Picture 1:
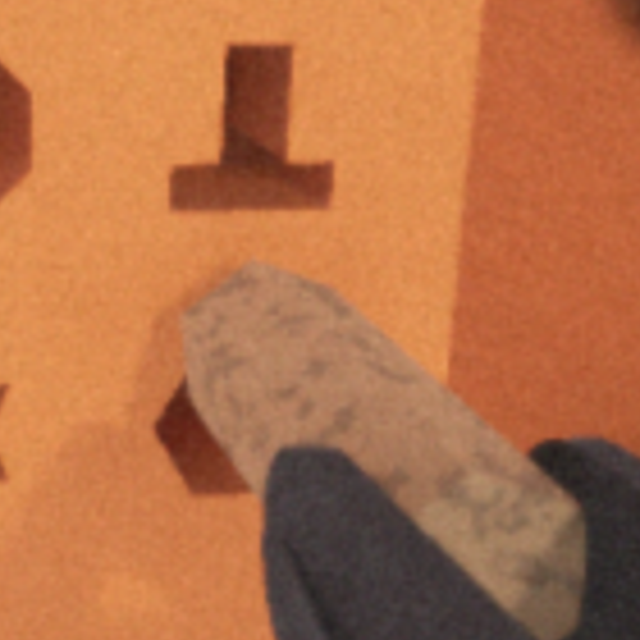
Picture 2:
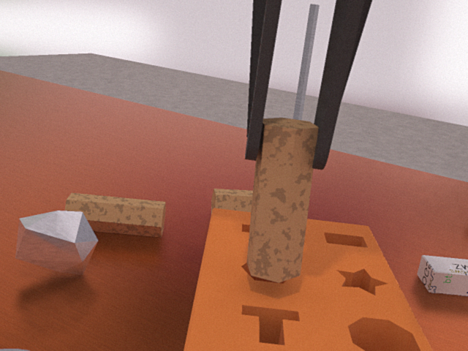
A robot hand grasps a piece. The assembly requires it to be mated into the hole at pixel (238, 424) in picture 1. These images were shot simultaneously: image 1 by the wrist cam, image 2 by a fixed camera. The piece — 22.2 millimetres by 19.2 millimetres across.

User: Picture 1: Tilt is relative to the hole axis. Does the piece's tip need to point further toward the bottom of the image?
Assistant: Yes
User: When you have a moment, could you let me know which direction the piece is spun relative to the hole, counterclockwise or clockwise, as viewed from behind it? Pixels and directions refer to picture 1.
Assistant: Clockwise
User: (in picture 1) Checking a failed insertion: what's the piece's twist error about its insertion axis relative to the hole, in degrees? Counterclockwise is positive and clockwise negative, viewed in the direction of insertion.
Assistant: -21°
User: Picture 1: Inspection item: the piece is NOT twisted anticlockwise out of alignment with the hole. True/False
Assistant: True
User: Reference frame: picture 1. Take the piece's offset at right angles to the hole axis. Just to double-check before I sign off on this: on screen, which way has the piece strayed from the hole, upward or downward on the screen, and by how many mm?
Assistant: Upward, 14 mm
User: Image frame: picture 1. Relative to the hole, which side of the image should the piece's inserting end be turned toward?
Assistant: Right
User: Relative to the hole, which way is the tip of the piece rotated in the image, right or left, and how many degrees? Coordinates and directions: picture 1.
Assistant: Left, 2 degrees
